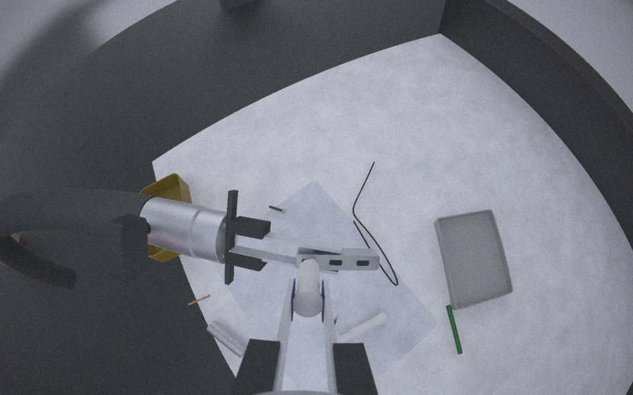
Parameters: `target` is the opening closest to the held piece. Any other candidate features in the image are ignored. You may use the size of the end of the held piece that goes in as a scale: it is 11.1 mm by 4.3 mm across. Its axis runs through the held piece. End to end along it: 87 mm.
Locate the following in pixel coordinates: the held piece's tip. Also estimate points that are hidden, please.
(309, 260)

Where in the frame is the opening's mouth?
(308, 261)

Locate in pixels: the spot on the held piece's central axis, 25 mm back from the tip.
(309, 270)

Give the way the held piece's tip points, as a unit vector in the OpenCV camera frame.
[-0.01, -0.11, 0.99]

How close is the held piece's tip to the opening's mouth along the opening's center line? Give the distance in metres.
Unclear at this size: probably 0.000 to 0.021 m. A closer look would help.

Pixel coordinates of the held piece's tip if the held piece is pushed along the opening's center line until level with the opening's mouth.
(309, 260)

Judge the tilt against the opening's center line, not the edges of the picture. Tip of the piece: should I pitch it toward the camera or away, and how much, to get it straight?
Toward, 2°

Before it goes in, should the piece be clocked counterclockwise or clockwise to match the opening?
clockwise

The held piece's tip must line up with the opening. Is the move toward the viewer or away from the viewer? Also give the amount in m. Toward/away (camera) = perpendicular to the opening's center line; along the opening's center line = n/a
0.001 m away
